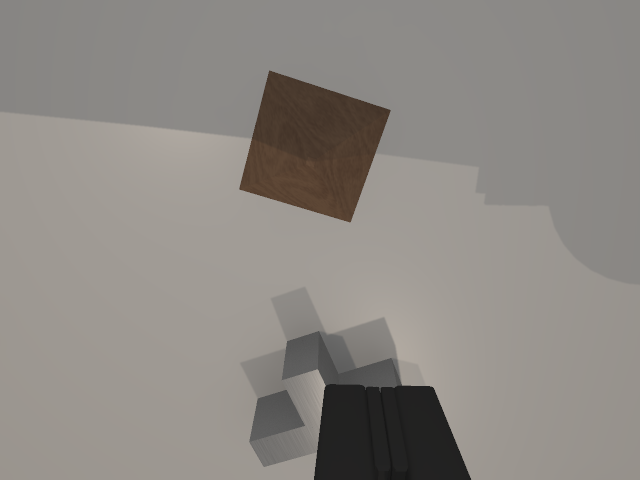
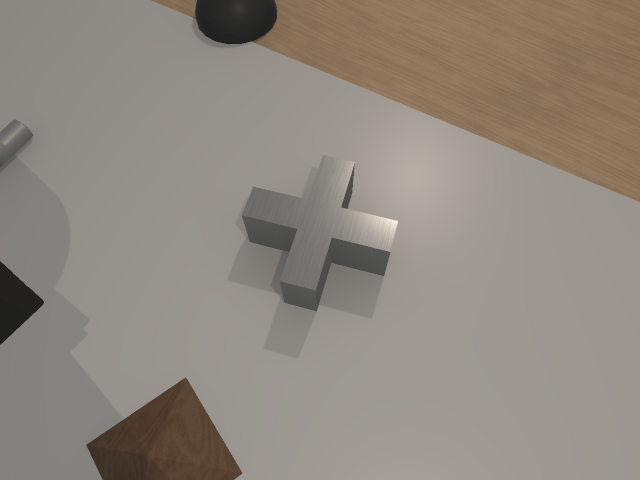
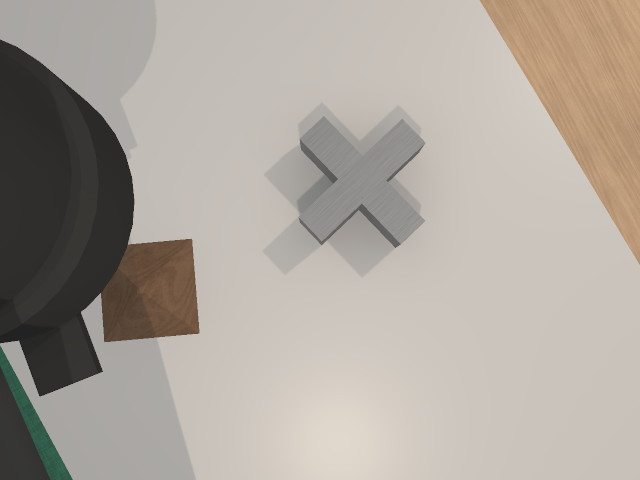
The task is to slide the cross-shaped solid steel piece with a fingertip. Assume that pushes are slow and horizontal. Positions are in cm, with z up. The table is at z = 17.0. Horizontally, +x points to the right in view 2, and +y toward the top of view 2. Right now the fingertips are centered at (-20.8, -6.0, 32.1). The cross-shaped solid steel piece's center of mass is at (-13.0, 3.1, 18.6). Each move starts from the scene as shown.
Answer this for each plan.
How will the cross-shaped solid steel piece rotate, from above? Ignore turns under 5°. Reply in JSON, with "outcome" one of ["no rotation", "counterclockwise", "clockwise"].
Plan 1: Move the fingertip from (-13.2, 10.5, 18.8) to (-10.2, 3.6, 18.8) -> {"outcome": "clockwise"}
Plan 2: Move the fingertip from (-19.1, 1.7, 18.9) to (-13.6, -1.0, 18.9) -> {"outcome": "counterclockwise"}
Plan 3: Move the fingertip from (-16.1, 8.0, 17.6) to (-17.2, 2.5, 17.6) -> {"outcome": "counterclockwise"}
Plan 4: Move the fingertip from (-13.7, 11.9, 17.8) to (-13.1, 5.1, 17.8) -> {"outcome": "clockwise"}
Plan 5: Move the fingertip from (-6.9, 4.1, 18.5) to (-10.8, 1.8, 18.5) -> {"outcome": "clockwise"}
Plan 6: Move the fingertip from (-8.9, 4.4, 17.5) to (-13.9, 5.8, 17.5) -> {"outcome": "counterclockwise"}
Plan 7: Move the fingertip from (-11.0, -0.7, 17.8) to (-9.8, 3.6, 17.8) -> {"outcome": "counterclockwise"}
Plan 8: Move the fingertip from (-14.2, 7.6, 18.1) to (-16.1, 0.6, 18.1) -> {"outcome": "counterclockwise"}
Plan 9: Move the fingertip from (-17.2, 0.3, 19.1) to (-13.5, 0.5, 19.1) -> {"outcome": "counterclockwise"}
